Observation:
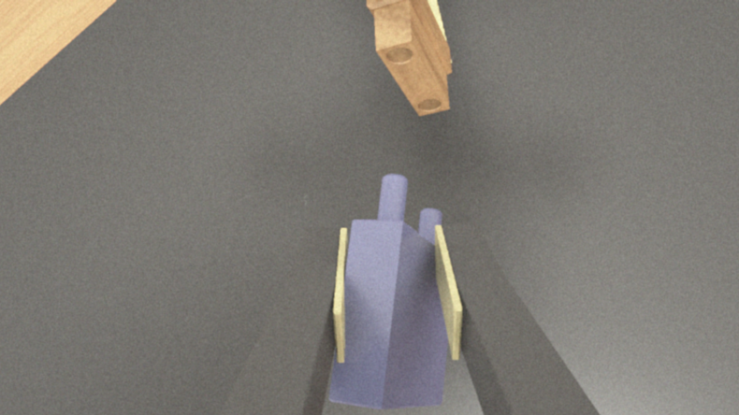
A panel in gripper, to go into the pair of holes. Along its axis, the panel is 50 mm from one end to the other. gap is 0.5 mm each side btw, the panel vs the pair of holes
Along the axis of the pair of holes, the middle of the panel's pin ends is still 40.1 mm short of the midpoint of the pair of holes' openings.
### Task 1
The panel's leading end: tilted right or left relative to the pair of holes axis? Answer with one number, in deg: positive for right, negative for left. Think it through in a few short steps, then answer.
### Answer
Leading end at (415, 195)
50 mm back along its center line: (392, 402)
If it were straight, that would be at (428, 404)
The difference has a component of 37.2 px left
At about 4.42 px/mm, that's 37.2 / 4.42 = 8.4 mm
Its rear end leans asin(8.4 / 50) = 10° that way, so its leading end points right
Answer: 10

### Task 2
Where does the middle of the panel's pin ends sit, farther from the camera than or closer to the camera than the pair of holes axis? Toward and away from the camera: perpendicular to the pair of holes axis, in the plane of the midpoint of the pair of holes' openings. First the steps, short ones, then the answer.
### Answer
Leading end at (415, 195), pair of holes at (415, 82)
Gap along the axis ≈ 40.1 mm
Pushed straight in, it lands at (406, 57)
Its miss has a component of 26.0 px closer to the camera
Scale that way ≈ 2.04 px/mm
Offset = 26.0 / 2.04 = 12.7 mm
Answer: closer

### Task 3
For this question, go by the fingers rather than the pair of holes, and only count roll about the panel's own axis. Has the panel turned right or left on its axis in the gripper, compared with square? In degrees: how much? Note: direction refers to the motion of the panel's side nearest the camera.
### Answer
22° left

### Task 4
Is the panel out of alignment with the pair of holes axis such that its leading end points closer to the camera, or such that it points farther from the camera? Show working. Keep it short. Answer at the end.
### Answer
If it were straight, the panel would be seen about 68° from end-on
It's seen about 74° from end-on
Its rear end leans 74 - 68 = 6° farther from the camera, so its leading end points closer to the camera
Answer: closer

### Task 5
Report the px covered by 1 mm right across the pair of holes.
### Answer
3.5

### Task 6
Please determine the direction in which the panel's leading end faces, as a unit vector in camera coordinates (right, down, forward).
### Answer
[0.12, -0.97, 0.20]

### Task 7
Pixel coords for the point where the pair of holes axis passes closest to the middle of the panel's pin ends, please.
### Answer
(425, 212)
